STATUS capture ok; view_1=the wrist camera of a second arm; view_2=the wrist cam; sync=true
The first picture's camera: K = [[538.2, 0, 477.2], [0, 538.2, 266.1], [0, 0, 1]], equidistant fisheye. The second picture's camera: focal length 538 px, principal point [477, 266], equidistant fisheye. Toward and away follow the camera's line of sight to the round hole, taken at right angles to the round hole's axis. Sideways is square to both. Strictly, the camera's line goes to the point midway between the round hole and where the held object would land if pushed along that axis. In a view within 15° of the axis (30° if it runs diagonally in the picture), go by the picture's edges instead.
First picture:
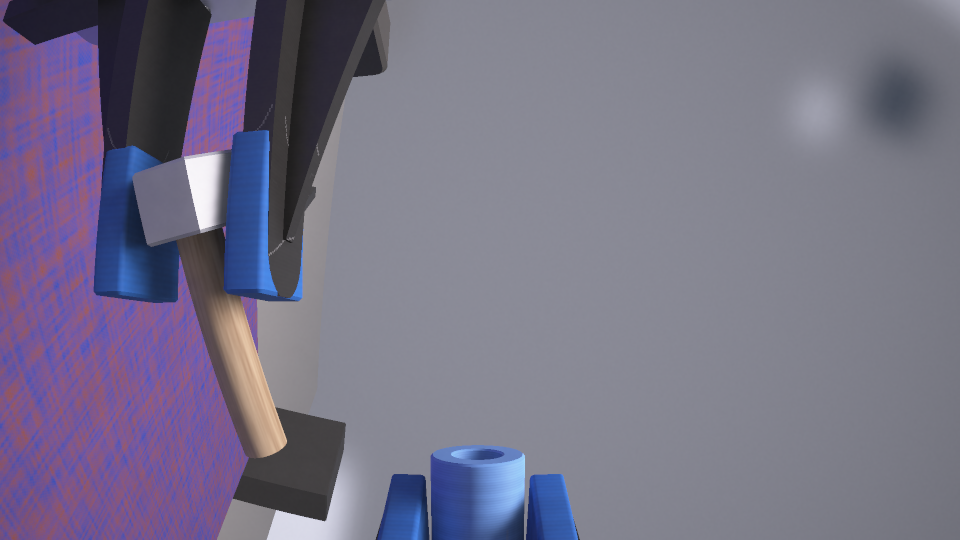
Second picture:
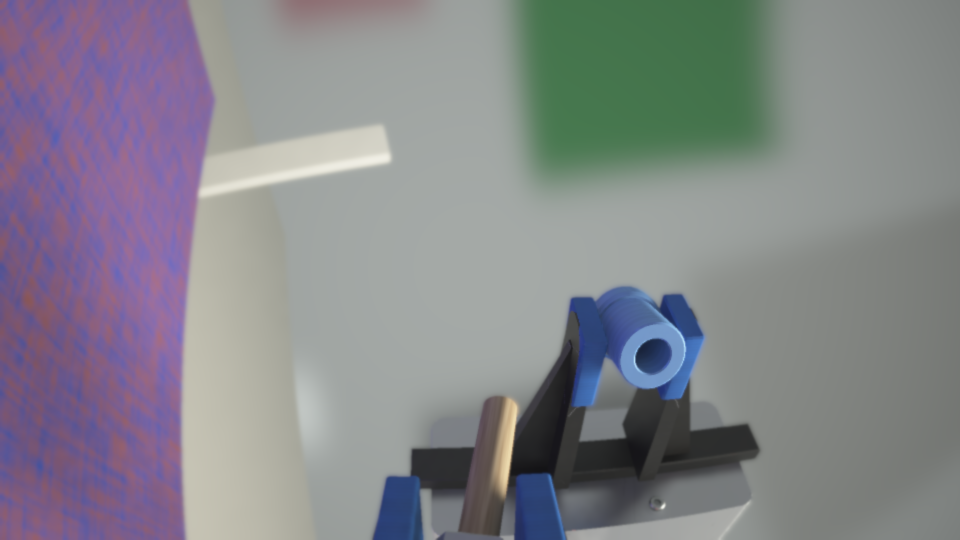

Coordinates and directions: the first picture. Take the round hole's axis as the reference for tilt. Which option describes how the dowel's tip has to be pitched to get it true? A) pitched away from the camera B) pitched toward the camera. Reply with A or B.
B

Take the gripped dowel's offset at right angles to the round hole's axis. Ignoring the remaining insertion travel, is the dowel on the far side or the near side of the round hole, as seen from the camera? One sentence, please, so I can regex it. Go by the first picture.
It is on the near side.

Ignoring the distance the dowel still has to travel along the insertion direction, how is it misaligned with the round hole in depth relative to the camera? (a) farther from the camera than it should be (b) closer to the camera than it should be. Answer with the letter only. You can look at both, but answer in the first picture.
b

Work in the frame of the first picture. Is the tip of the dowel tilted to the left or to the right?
The tip is tilted to the right.

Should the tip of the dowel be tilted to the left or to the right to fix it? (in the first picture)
The tip should be tilted to the left.

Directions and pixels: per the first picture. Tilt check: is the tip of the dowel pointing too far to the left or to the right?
right

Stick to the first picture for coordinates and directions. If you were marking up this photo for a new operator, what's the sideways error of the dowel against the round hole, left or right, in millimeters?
Left, 35.1 mm
